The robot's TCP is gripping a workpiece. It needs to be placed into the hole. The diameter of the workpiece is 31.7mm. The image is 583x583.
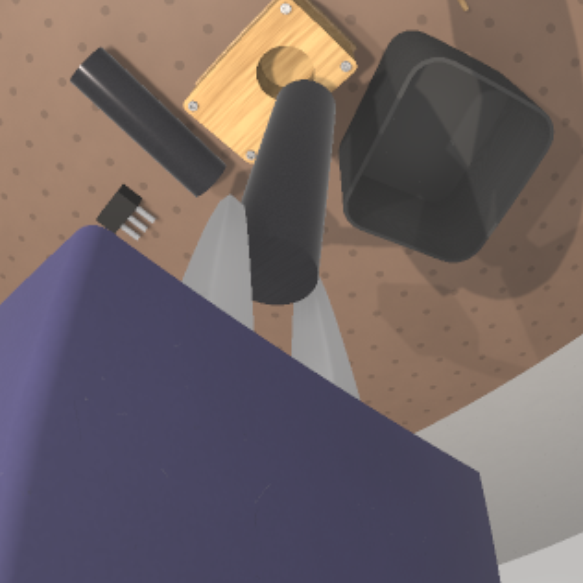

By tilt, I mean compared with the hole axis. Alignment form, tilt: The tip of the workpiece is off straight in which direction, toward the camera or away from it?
The tip is off straight by 6° toward the camera.
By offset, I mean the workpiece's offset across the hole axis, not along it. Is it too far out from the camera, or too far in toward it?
Too far out from the camera, 12.2 mm.
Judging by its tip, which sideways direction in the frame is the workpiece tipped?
Right
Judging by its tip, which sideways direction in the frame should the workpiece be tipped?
Left
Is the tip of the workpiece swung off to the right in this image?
Yes.
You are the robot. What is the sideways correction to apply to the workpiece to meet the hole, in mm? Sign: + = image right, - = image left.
-12.8 mm
